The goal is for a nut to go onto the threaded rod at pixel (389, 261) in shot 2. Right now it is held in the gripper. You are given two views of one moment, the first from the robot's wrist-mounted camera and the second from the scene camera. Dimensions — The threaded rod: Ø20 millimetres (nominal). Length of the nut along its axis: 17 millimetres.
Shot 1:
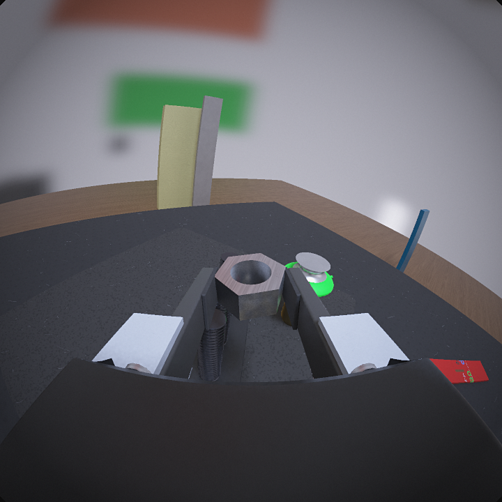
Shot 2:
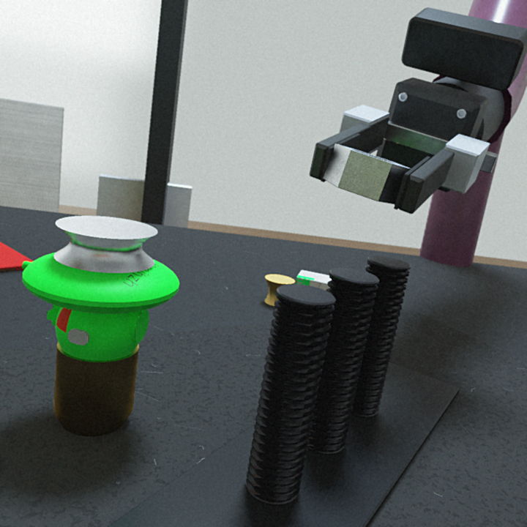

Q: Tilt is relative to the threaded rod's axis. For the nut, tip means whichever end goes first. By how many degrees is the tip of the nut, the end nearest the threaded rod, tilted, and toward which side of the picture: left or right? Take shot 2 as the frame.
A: 9° to the left
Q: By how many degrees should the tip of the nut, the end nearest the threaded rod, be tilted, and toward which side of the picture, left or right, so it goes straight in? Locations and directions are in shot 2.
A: 9° to the right
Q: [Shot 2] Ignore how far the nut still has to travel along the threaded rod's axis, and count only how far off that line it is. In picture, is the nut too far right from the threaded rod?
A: No
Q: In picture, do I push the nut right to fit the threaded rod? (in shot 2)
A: Yes
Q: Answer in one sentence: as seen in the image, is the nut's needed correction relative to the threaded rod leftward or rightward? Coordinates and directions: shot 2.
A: Its needed correction is rightward.
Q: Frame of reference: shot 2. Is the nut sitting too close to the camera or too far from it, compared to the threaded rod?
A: Too far
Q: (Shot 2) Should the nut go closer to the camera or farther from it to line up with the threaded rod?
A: Closer
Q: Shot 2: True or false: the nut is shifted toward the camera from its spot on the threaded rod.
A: False
